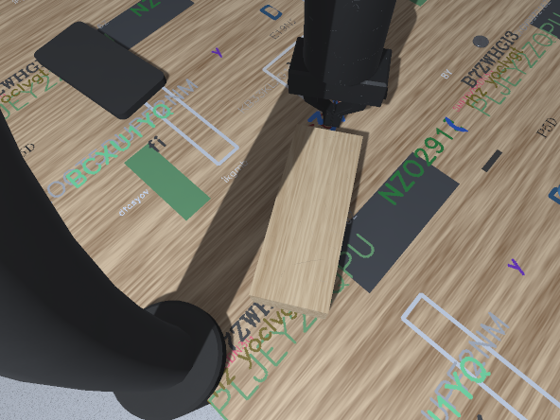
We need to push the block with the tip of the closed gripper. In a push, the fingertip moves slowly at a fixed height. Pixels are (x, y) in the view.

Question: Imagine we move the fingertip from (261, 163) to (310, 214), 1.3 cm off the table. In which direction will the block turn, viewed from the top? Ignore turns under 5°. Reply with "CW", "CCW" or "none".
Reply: CW
